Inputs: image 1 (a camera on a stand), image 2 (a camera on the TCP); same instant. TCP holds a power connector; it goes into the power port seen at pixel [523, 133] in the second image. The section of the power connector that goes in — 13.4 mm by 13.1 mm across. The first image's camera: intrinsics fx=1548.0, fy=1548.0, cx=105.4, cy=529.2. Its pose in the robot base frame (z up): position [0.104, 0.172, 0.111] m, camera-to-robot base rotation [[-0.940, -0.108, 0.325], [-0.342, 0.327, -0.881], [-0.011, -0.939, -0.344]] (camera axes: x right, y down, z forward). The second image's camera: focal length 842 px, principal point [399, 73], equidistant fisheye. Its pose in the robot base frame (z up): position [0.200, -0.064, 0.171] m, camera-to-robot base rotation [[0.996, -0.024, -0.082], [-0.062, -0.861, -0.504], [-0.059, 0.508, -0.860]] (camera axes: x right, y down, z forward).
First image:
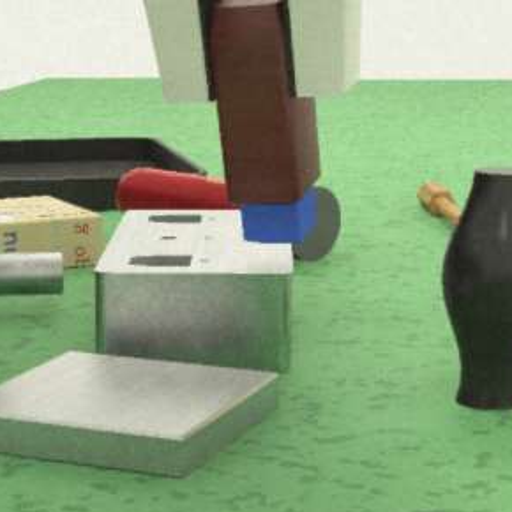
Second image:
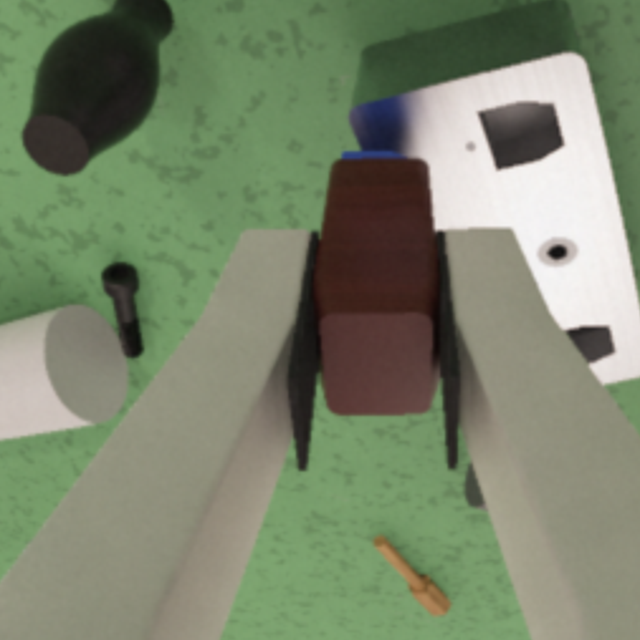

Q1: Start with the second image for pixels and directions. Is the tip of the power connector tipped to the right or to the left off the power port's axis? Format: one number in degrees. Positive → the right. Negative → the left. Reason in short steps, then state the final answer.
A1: Tip at [381, 184]
30 mm back along its center line: [379, 280]
If it were straight, that would be at [366, 309]
The difference has a component of 14.6 px to the right
At about 6.91 px/mm, that's 14.6 / 6.91 = 2.1 mm
Its rear end leans asin(2.1 / 30) = 4° that way, so its tip points to the left
=> -4
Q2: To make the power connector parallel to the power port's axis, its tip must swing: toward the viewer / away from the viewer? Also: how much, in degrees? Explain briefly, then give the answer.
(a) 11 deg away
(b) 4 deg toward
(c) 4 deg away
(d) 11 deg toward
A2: Tip at [381, 184]
30 mm back along its center line: [379, 280]
If it were straight, that would be at [366, 309]
The difference has a component of 26.4 px toward the viewer
At about 4.79 px/mm, that's 26.4 / 4.79 = 5.5 mm
Its rear end leans asin(5.5 / 30) = 11° that way, so its tip points away from the viewer
=> d
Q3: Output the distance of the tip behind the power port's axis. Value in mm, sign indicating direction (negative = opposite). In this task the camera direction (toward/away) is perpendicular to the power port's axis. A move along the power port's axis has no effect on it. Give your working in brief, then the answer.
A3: The second image: tip at [381, 184], power port at [523, 133]
The first image: tip at [279, 233], power port at [160, 260]
Let g be the gap along the axis, d the offset away from the second image's camera, and s the offset to the right in the second image
s ≈ -24.6 mm
In the second image it looks 6.1 mm out along the axis: 0.57 g + 0.81 d + 0.12 s = 6.1
In the first image it looks 5.6 mm out along the axis: 0.98 g + 0.17 d + 0.06 s = 5.6
Solving: g = 6.0 mm, d = 6.9 mm
=> 6.9
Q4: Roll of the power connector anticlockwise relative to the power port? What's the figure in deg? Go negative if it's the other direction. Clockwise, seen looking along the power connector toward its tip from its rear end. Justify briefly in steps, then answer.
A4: Across its tip, its midline runs from [344, 185] to [419, 184]
Matched to the power port, that would run from [346, 194] to [417, 174]
So it's rolled about 17° clockwise
=> -17
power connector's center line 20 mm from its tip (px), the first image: [270, 141]
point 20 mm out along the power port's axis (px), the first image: [160, 167]
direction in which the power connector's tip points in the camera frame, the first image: [0.14, 0.87, 0.47]
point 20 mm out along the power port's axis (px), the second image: [531, 206]
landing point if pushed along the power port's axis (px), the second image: [384, 163]
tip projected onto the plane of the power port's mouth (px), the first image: [278, 261]
